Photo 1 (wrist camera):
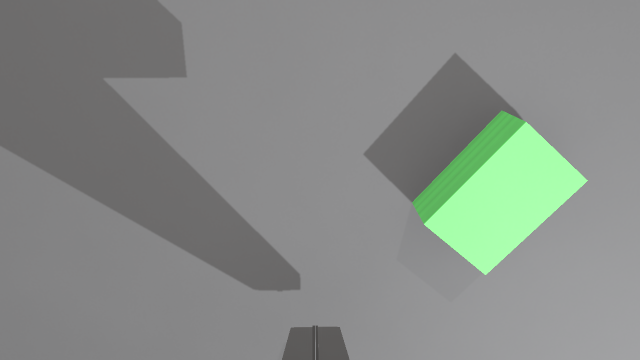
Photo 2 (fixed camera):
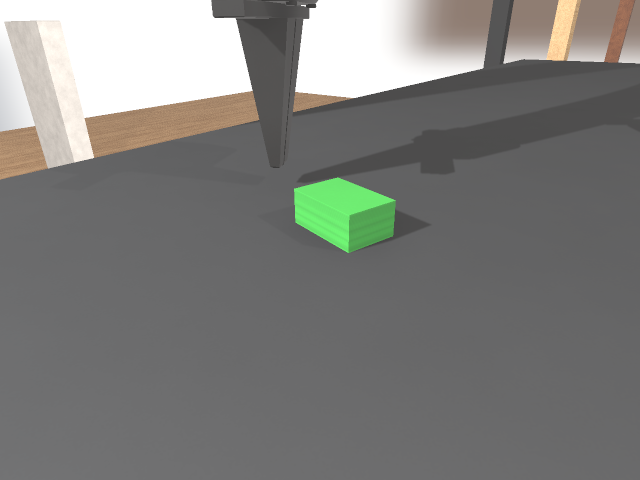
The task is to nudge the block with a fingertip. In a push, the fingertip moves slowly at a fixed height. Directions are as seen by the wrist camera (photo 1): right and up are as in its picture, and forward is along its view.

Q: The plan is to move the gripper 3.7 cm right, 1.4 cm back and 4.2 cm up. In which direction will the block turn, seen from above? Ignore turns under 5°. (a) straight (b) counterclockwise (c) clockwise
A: c

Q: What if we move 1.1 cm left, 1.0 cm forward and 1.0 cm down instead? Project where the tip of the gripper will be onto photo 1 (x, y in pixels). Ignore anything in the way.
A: (280, 353)
